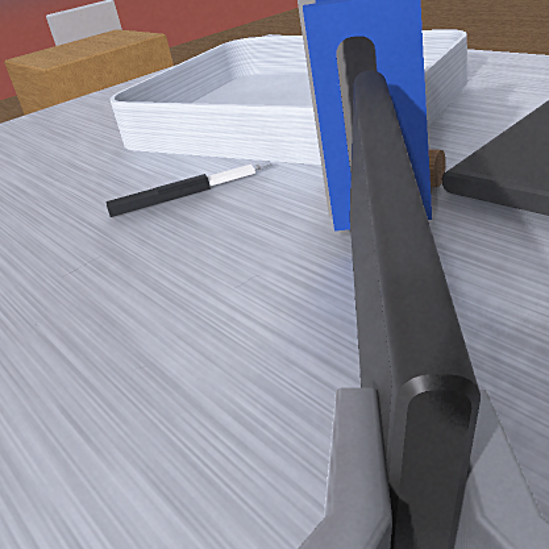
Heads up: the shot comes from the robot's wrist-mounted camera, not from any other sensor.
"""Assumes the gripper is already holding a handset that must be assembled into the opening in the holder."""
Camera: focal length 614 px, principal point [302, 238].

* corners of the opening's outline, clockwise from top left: [334, 39], [374, 33], [389, 196], [354, 201]

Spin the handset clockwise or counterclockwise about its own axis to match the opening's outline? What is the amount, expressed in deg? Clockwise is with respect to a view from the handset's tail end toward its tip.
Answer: counterclockwise, 8°

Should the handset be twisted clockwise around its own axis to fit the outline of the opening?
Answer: no
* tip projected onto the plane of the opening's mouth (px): [364, 142]

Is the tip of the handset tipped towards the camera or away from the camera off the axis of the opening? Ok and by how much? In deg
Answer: 0°
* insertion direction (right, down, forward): [0.03, -0.50, 0.87]
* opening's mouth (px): [363, 123]
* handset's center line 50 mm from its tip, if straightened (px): [378, 226]

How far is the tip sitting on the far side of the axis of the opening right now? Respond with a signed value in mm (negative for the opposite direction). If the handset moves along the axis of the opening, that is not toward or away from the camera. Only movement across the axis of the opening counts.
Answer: +6.7
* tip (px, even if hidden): [366, 153]
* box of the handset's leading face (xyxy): [353, 74, 381, 223]
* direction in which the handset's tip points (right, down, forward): [0.03, -0.50, 0.87]
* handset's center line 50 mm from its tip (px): [377, 226]

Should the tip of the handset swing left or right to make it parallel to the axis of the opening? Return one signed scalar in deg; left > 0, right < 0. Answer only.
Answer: 0
